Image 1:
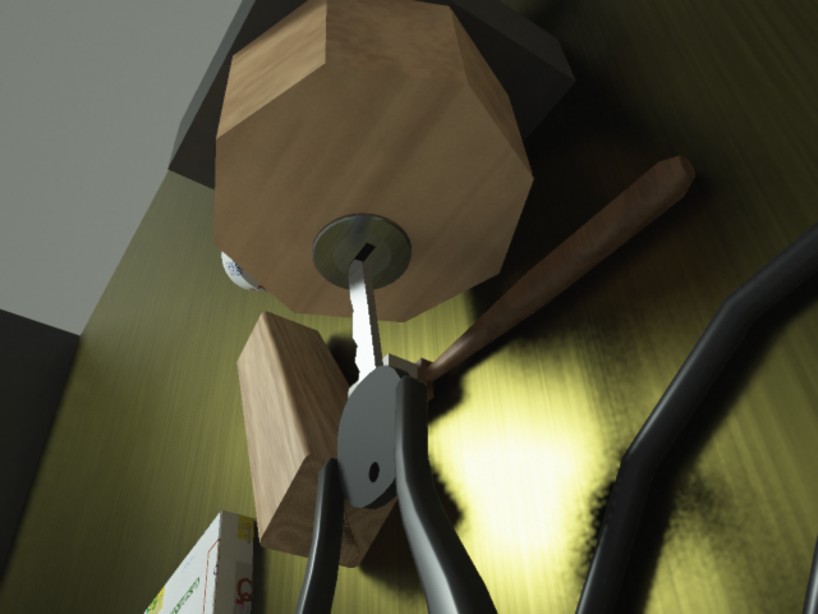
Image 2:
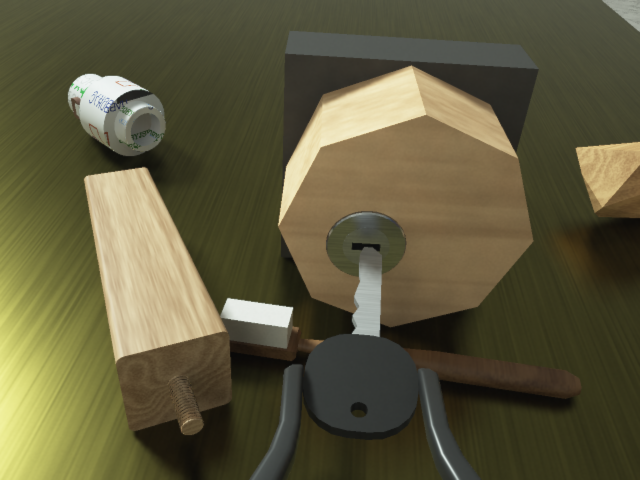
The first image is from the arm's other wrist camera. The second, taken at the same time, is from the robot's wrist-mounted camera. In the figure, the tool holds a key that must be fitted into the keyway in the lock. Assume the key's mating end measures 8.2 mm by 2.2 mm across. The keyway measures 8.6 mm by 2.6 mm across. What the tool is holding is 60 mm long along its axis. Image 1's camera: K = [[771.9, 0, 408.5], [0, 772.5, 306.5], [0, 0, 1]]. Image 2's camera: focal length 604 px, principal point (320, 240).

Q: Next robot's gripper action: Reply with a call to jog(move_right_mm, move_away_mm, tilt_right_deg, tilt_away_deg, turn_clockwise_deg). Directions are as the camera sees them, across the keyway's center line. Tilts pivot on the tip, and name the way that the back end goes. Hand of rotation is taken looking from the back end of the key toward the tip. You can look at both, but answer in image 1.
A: jog(1.5, 1.3, -4, -7, 2)

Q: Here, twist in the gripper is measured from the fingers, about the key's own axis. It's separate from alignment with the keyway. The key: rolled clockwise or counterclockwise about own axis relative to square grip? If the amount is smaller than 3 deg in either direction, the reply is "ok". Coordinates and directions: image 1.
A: ok
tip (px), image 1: (356, 263)
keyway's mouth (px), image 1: (362, 256)
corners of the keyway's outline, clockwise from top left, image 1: (366, 242), (376, 246), (357, 269), (348, 265)
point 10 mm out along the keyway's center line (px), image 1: (363, 284)
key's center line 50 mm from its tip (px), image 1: (378, 453)
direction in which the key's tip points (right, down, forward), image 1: [-0.13, -0.79, 0.61]
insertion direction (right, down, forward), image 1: [-0.07, -0.70, 0.71]
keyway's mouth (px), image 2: (366, 246)
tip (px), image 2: (368, 250)
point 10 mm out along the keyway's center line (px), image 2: (367, 267)
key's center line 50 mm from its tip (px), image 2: (359, 397)
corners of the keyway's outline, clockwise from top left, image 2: (352, 242), (380, 244), (379, 251), (351, 249)
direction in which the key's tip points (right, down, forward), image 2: [0.10, -0.67, 0.73]
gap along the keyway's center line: 4.2 mm
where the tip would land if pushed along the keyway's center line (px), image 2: (367, 241)
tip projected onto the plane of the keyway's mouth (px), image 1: (355, 252)
